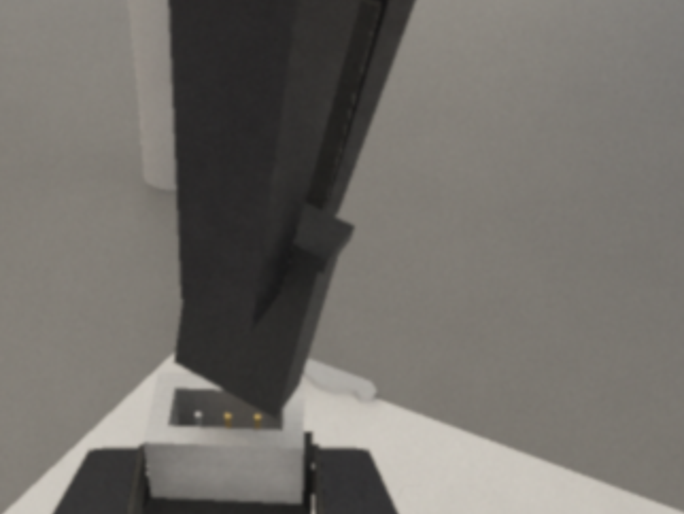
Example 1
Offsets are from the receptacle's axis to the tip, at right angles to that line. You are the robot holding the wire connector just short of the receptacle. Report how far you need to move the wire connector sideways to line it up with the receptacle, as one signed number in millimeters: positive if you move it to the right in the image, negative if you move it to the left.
-1.5 mm
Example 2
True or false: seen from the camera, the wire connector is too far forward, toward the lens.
True
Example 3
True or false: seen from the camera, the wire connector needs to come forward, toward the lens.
False
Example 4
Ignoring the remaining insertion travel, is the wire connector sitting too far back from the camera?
No.
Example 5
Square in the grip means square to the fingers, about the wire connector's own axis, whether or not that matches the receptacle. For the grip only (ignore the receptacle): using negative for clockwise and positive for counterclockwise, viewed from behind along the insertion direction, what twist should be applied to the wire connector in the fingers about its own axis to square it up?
2°
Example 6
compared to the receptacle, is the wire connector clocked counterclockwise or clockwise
clockwise
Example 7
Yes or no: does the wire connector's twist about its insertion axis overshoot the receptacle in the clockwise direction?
Yes
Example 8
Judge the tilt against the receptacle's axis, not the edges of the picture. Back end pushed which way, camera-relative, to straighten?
Away from the camera.
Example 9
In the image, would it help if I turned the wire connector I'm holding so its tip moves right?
Yes
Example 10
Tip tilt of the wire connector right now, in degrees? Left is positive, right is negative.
+10°
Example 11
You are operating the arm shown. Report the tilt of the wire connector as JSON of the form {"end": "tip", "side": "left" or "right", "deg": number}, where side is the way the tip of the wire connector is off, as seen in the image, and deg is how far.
{"end": "tip", "side": "left", "deg": 10}
